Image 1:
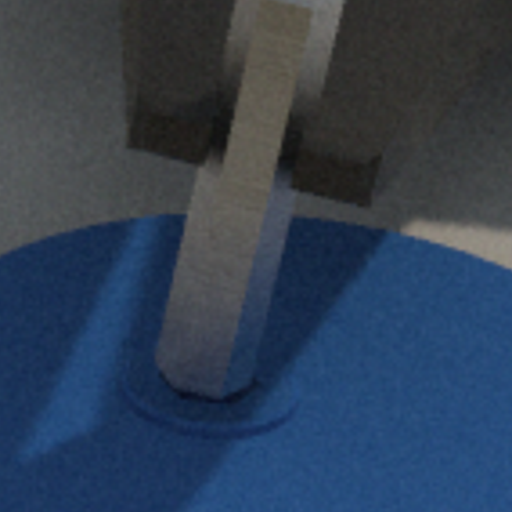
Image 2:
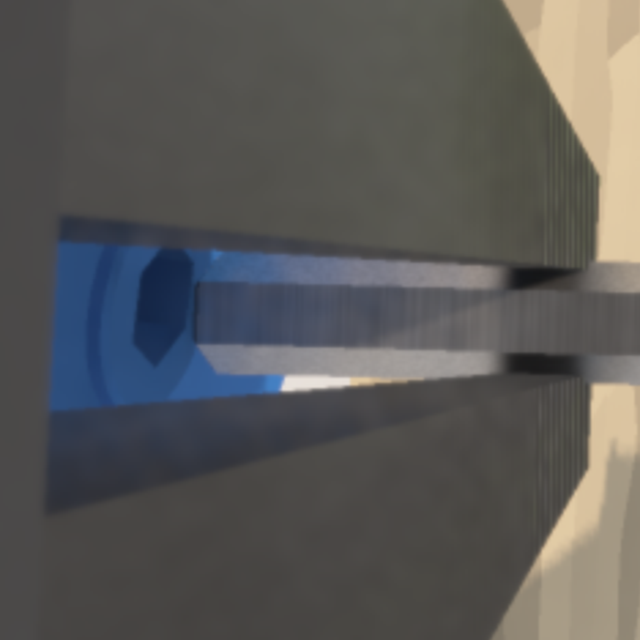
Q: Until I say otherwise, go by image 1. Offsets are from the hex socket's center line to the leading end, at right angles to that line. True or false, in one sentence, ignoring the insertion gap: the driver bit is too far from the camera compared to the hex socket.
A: False, it is not too far from the camera.

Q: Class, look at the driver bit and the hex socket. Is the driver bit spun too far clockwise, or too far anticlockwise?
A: clockwise

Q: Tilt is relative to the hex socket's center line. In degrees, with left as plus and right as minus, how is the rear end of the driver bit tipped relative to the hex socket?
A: -7°

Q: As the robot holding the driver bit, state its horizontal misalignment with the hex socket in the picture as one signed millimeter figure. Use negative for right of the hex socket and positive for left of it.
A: +1 mm

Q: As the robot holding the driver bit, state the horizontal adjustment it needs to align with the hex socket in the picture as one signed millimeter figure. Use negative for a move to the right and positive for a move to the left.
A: -1 mm

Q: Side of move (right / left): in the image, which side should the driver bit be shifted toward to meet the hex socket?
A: Right
